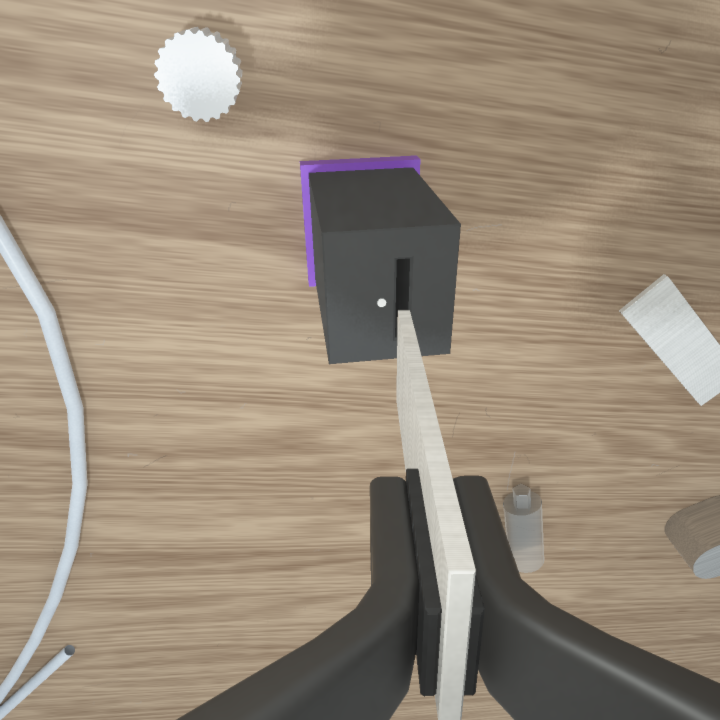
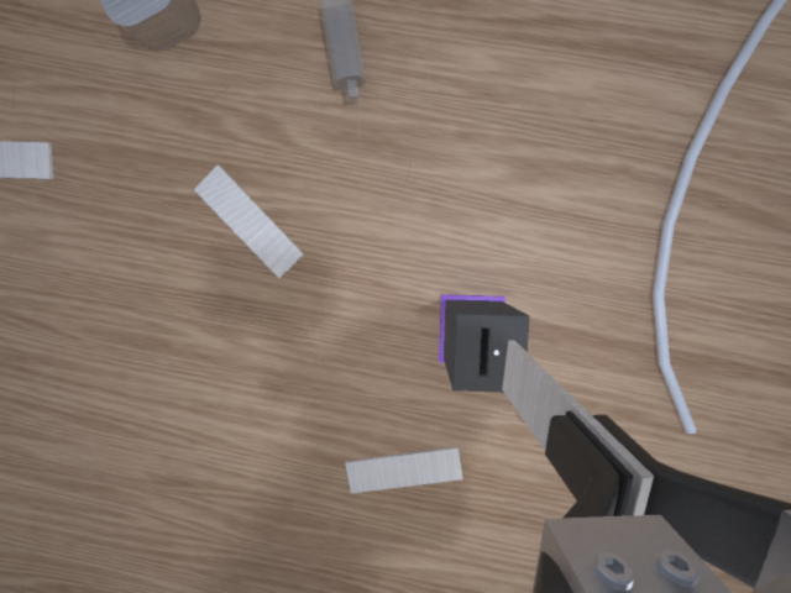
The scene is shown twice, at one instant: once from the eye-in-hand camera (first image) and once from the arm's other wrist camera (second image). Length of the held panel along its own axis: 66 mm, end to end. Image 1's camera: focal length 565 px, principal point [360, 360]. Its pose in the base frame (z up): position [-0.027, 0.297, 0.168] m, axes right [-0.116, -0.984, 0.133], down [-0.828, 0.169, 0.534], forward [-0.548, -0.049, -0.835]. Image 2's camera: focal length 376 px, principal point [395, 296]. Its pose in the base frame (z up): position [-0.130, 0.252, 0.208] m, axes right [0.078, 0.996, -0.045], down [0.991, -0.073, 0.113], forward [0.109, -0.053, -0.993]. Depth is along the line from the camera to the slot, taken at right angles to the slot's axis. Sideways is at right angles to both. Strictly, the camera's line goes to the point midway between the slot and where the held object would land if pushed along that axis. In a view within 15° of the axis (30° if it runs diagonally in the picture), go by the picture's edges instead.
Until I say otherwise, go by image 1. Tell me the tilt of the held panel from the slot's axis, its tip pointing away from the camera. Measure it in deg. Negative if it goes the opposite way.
+11
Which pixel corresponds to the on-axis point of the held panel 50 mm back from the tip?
[433, 529]
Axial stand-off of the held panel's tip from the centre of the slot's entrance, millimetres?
21.7 mm
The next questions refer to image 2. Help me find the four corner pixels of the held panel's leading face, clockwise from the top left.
[508, 340], [514, 340], [508, 389], [502, 389]
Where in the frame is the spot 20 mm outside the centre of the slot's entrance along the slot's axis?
[494, 366]
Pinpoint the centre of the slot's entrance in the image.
[484, 352]
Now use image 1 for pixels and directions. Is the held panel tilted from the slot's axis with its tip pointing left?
No
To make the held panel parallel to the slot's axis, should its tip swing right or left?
Left
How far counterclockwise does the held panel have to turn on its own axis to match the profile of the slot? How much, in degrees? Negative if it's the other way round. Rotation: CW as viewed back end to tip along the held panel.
+1
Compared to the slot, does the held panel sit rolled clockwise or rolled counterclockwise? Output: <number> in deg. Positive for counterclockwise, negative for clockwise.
-1
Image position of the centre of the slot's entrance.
[402, 300]
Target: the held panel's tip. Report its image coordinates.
[402, 356]
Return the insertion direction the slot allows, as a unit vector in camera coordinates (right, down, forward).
[-0.13, -0.53, 0.83]
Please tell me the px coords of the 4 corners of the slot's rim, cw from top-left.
[397, 260], [410, 259], [408, 337], [395, 338]
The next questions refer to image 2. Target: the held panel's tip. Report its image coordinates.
[508, 365]
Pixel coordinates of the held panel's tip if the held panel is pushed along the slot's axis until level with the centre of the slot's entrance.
[495, 349]
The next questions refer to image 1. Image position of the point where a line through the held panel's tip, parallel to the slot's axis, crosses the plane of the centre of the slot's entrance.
[384, 306]
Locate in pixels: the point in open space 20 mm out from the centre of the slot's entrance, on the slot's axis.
[422, 345]
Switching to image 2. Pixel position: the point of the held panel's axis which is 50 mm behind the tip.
[588, 460]
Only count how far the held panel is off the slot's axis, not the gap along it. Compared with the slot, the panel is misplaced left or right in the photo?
Right
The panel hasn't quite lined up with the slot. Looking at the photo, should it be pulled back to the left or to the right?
It should be pulled back to the left.
